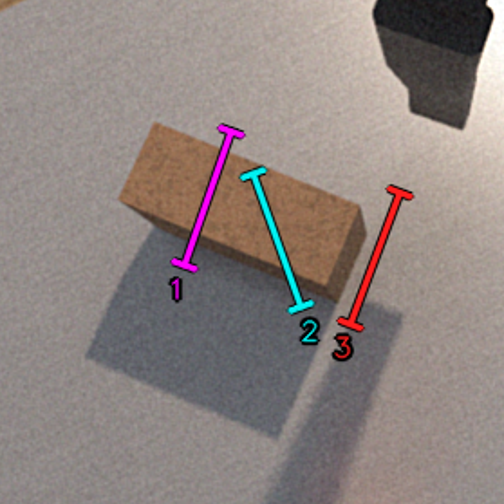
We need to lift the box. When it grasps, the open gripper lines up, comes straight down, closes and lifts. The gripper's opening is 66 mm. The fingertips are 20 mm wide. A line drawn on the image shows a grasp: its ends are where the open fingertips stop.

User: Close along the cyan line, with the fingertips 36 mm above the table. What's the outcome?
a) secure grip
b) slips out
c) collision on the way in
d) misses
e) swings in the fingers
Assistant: c
